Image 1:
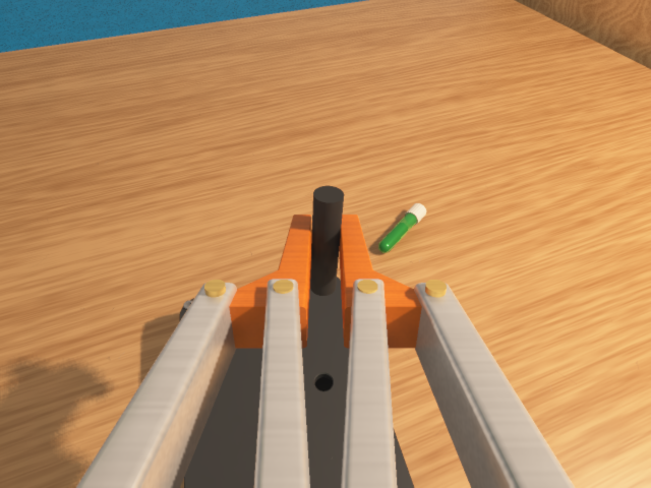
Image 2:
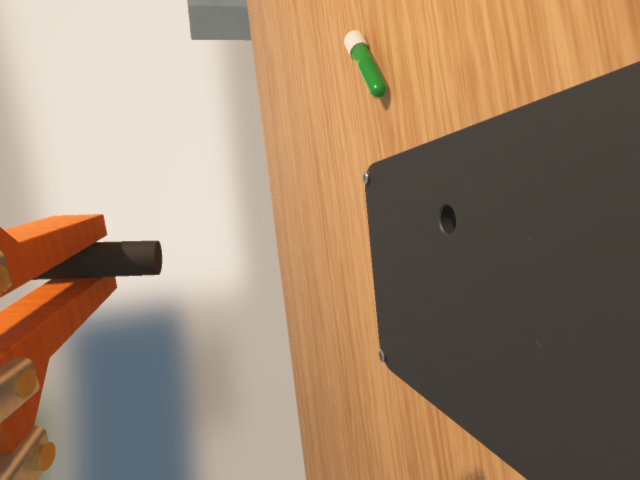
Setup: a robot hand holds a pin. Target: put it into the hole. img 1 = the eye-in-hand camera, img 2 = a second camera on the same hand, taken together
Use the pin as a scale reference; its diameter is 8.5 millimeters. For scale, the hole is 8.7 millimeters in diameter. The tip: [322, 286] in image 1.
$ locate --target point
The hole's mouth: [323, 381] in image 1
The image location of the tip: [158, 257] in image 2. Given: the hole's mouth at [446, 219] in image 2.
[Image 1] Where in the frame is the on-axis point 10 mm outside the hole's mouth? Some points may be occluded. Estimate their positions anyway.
[323, 372]

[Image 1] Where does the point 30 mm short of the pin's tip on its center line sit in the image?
[327, 212]

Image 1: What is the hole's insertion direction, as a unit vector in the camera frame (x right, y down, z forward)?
[0.00, 0.68, 0.74]

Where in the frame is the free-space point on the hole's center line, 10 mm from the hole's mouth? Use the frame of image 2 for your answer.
[417, 223]

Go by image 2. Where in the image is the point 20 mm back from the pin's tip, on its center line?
[70, 260]

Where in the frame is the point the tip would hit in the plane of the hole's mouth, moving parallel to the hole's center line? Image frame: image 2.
[456, 223]

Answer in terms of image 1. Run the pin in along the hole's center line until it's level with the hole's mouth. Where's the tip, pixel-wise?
[323, 391]

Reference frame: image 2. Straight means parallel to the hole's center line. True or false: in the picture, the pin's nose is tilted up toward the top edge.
False

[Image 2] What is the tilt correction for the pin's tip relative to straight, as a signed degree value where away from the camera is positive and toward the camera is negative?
+6°

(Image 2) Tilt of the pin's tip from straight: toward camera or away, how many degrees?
Toward, 6°

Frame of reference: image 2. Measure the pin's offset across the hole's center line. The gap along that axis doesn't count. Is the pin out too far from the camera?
No

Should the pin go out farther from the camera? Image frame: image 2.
Yes
